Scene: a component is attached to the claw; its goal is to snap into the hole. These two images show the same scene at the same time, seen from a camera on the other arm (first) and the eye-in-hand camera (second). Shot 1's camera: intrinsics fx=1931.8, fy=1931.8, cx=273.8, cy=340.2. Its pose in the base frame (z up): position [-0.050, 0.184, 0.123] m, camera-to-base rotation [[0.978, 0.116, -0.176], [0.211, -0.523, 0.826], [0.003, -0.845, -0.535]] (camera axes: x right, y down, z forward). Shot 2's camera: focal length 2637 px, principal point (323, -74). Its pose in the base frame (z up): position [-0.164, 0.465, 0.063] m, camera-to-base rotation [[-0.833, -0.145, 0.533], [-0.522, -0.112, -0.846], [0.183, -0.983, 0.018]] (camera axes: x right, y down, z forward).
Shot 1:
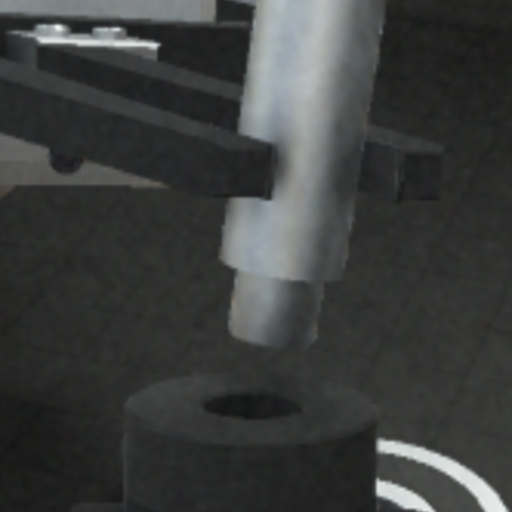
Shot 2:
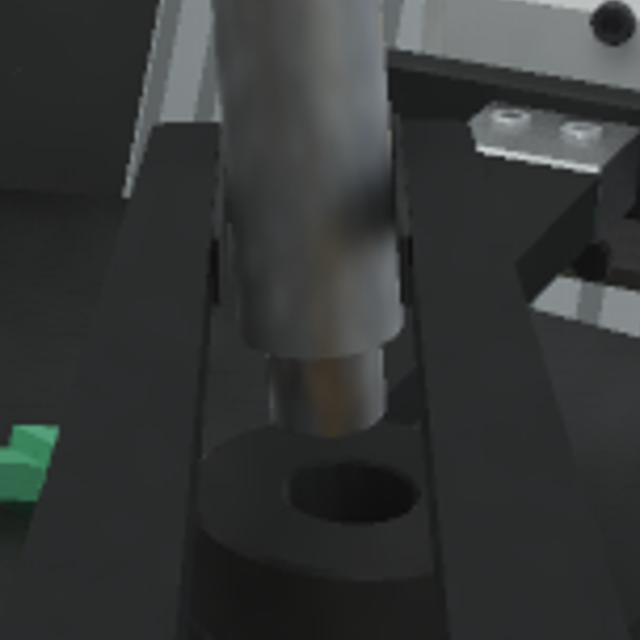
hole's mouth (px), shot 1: (252, 404)
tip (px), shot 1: (271, 338)
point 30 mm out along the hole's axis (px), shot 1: (260, 46)
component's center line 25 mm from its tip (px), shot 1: (315, 41)
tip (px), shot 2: (328, 413)
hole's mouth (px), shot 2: (351, 490)
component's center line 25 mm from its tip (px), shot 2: (299, 41)
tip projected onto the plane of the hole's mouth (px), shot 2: (324, 491)
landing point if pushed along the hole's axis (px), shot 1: (269, 401)

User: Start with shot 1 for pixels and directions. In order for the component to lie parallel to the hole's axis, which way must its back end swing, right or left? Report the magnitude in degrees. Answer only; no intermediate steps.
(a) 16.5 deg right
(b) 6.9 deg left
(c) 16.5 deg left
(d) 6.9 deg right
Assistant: b

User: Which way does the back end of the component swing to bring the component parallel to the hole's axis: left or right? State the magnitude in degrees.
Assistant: left, 6.9 deg

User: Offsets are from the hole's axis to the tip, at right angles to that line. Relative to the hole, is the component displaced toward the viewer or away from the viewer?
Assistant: Away from the viewer

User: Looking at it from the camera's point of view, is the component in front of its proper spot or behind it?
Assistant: behind

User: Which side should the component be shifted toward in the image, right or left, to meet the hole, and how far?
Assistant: Left, 1 mm

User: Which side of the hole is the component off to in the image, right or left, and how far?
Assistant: Right, 1 mm

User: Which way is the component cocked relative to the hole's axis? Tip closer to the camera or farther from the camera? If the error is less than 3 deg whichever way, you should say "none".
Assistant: none

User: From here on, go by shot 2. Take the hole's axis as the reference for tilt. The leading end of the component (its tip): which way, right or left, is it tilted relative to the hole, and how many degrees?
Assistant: Right, 7.0°

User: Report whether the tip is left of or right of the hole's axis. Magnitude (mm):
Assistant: left, 2 mm

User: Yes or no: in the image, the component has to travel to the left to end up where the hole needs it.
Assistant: No
